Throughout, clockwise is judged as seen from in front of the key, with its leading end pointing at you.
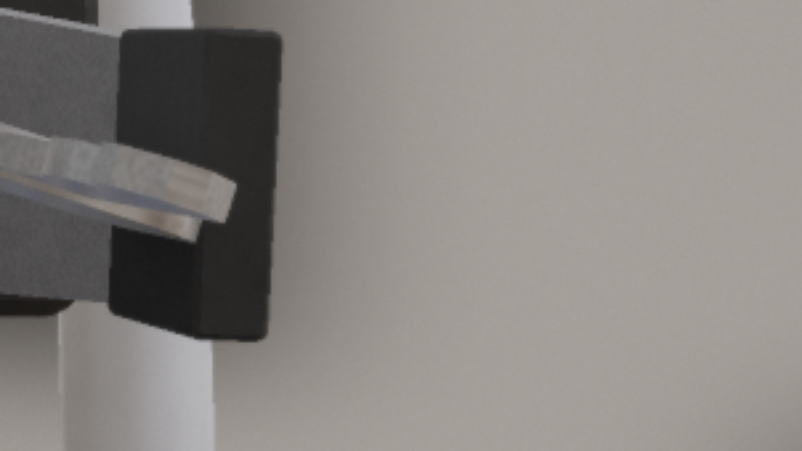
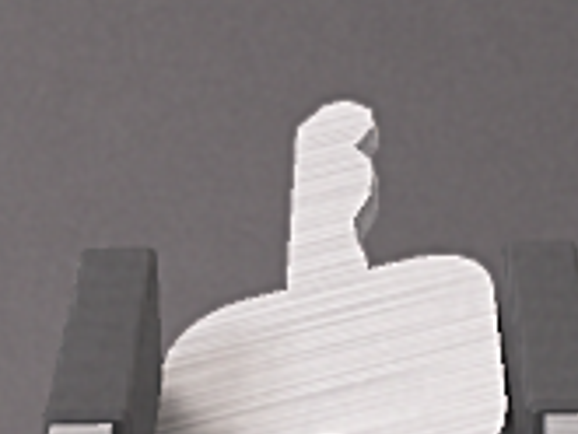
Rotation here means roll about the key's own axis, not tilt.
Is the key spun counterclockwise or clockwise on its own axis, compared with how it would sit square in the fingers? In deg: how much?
Clockwise, 15.6°
